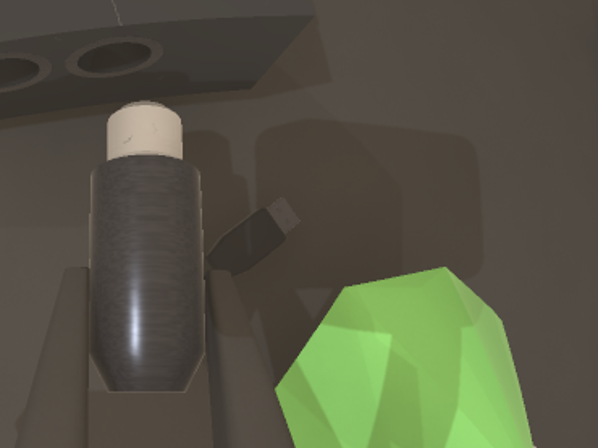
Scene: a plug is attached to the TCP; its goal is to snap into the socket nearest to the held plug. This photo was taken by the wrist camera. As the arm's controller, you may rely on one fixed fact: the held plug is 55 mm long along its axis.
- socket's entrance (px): x=114, y=58
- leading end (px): x=144, y=113
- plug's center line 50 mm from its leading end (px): x=146, y=366
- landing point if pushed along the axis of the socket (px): x=135, y=64
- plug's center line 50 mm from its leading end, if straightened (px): x=184, y=361
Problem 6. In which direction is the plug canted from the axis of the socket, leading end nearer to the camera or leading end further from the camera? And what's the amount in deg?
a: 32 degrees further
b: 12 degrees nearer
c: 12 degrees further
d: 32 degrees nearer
c
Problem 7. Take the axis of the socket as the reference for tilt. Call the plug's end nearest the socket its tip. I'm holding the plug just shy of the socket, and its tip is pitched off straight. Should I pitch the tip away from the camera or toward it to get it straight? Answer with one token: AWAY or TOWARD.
TOWARD
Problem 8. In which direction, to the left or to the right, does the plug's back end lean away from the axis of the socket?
left
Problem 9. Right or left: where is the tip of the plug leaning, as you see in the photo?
right
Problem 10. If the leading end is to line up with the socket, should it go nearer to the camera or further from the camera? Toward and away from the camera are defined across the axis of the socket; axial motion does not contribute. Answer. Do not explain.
nearer
